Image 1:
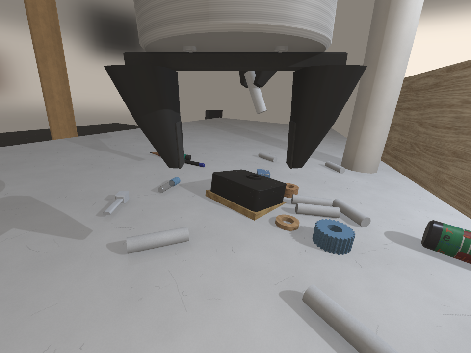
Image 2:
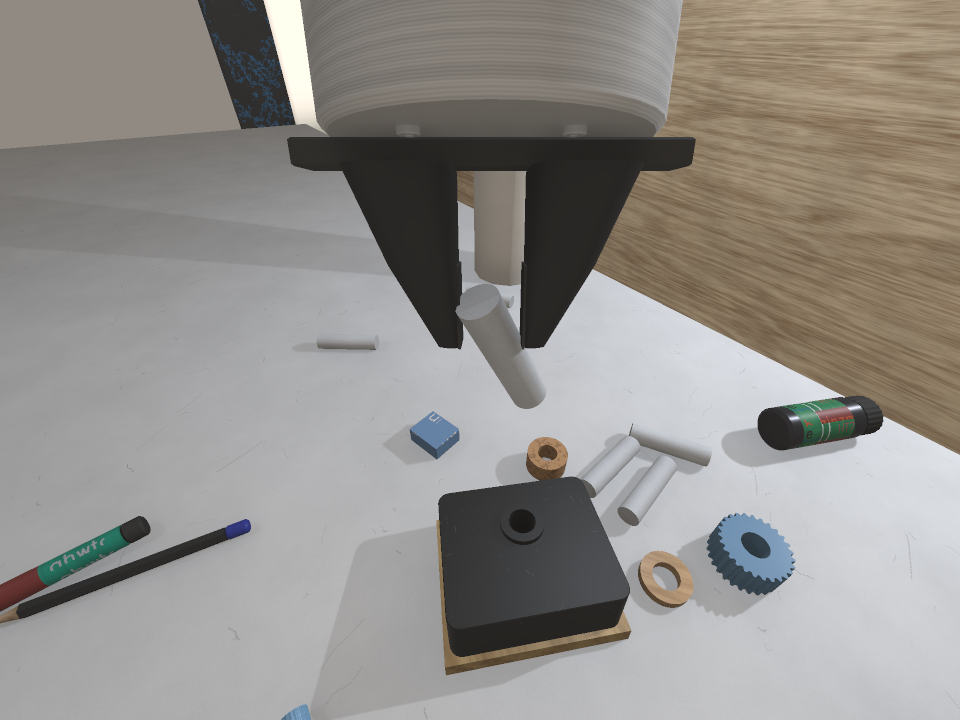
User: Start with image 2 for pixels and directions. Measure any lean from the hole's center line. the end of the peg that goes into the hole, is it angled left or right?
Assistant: right
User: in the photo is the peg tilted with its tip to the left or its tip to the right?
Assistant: right
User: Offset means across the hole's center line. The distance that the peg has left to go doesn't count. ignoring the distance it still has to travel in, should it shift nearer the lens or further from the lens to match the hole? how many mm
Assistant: further from the lens, 4.1 mm
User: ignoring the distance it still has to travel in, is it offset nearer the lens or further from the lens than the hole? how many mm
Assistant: nearer the lens, 4.1 mm
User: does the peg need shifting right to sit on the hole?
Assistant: yes
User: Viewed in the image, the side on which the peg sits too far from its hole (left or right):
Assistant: Left
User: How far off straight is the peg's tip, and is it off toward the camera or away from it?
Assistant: 22°, away from the camera
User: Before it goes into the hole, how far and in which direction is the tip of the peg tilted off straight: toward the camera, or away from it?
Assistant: 22° away from the camera
